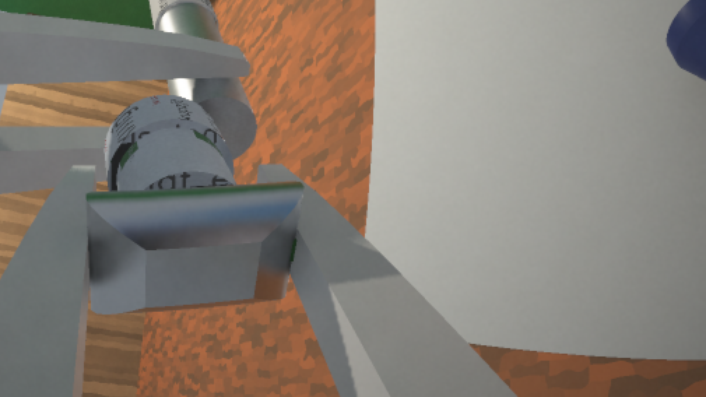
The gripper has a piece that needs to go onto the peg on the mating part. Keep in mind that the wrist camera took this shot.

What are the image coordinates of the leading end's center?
[162, 148]
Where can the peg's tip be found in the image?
[217, 132]
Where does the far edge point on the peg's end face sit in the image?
[223, 163]
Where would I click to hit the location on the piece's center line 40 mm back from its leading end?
[197, 260]
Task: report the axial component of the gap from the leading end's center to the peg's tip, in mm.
5 mm
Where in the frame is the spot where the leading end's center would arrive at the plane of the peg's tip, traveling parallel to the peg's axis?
[160, 135]
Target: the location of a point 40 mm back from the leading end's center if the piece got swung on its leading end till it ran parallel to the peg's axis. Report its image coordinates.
[181, 291]
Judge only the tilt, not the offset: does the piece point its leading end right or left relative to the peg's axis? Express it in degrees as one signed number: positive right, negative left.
-5
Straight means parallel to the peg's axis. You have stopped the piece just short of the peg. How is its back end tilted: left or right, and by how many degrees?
Right, 5°
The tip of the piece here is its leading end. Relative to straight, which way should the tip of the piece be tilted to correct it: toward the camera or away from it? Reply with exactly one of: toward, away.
toward
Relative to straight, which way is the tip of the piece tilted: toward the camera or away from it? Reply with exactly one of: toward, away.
away
